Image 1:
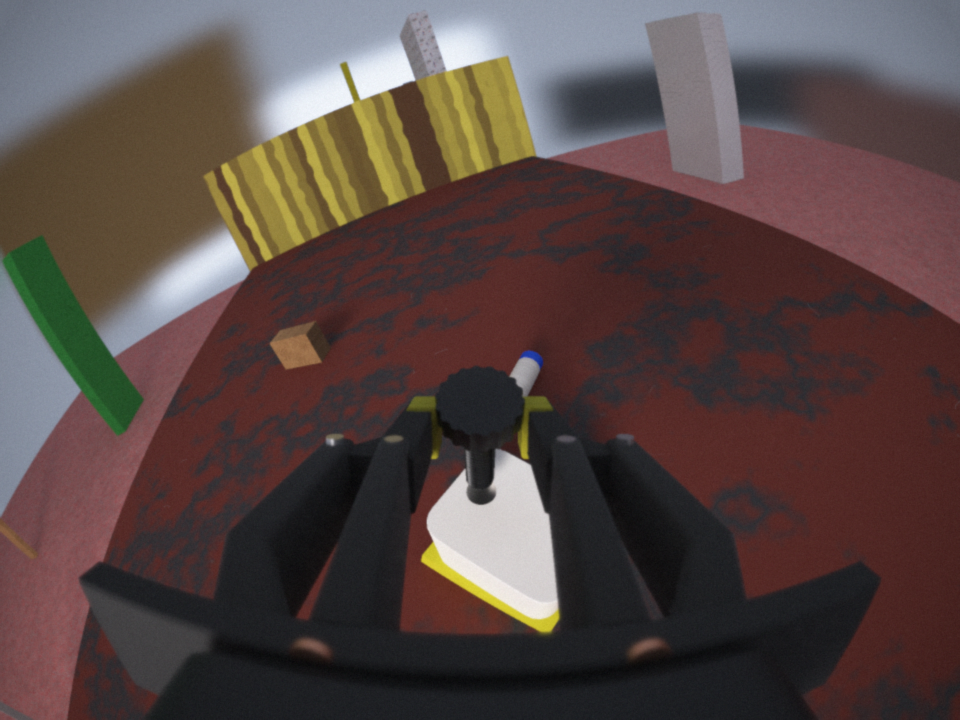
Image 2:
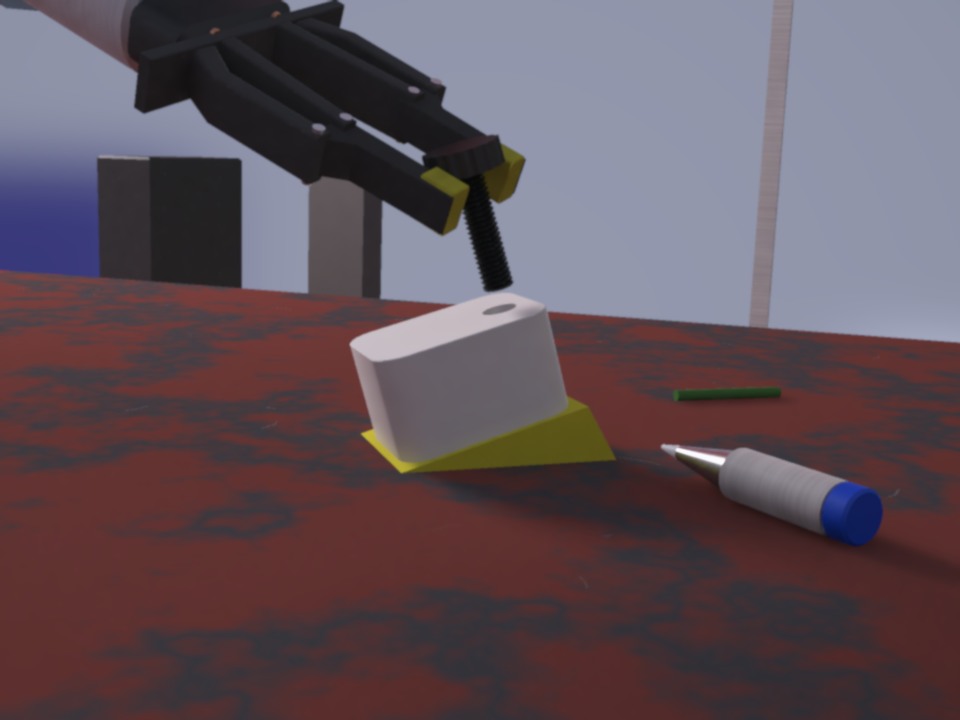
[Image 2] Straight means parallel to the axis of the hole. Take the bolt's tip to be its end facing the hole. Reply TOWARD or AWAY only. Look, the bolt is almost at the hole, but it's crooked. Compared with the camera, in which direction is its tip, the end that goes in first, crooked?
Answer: AWAY

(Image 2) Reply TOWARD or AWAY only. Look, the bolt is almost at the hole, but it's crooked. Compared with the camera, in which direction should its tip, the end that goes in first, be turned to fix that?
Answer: TOWARD

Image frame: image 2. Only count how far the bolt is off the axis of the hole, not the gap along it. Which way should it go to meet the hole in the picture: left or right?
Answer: Left

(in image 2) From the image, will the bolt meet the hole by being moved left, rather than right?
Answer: Yes

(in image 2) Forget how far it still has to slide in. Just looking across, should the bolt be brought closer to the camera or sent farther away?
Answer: farther away

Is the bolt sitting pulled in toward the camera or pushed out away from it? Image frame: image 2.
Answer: Pulled in toward the camera, 1 mm.

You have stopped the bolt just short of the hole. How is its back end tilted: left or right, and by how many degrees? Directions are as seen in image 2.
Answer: Left, 2°

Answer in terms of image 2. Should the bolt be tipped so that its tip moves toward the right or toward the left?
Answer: Its tip should move toward the left.

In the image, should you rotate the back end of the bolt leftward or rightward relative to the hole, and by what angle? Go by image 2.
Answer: Rightward, 2°
